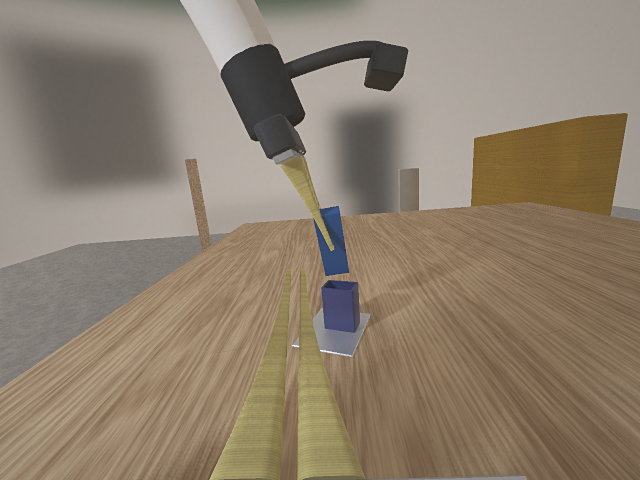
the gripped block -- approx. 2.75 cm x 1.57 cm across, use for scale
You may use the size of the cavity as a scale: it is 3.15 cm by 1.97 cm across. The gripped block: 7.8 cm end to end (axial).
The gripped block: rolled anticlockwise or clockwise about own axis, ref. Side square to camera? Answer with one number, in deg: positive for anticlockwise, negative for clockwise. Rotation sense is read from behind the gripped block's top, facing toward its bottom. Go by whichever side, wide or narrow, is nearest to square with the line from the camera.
-2
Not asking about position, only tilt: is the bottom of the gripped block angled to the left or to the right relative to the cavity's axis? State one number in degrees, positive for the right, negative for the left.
5
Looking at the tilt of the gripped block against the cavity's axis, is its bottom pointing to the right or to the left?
right
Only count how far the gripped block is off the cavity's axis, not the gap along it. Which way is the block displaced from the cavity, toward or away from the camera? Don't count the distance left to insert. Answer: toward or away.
away
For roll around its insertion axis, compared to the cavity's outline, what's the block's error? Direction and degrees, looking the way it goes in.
Counterclockwise 21°
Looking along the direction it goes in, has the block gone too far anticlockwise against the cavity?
Yes
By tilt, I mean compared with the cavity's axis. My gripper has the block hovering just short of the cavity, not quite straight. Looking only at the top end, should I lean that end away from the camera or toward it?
Away from the camera.
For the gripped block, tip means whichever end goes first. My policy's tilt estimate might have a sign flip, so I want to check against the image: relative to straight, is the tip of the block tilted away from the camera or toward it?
The tip is tilted away from the camera.
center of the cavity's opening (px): [339, 285]
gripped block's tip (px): [336, 270]
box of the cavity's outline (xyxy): [323, 280, 356, 289]
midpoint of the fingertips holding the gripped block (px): [332, 246]
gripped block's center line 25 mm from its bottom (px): [333, 253]
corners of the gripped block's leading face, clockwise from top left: [325, 267], [347, 264], [349, 272], [325, 276]
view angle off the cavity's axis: 67 degrees
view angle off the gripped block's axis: 51 degrees
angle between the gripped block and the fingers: 23 degrees
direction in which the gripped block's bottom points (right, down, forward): [0.17, 0.82, 0.54]
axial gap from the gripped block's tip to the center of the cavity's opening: 10.1 mm
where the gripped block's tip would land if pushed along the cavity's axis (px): [337, 278]
